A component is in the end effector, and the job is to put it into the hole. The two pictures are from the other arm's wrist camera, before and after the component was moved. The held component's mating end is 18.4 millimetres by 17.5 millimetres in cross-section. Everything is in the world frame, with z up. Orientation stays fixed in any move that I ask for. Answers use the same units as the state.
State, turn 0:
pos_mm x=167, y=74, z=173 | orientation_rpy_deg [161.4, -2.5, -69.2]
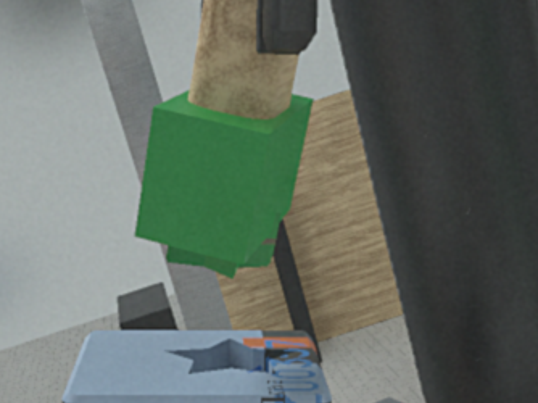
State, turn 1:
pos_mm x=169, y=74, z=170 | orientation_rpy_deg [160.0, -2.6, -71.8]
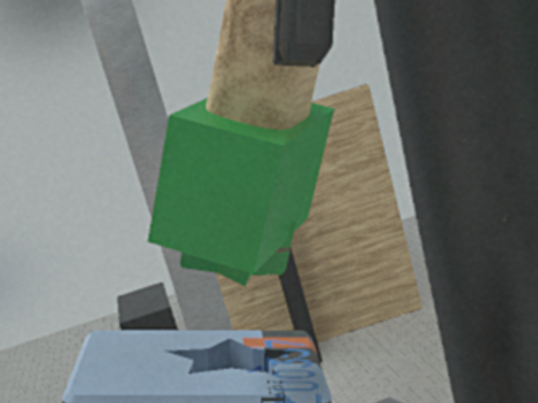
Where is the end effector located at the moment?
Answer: x=169, y=74, z=170

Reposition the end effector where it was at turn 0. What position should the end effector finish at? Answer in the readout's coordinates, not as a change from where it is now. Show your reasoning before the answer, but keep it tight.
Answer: Now at x=169, y=74, z=170
Move by x=-2, y=0, z=3
x: 169 - 2 = 167
y: 74 + 0 = 74
z: 170 + 3 = 173
Answer: x=167, y=74, z=173
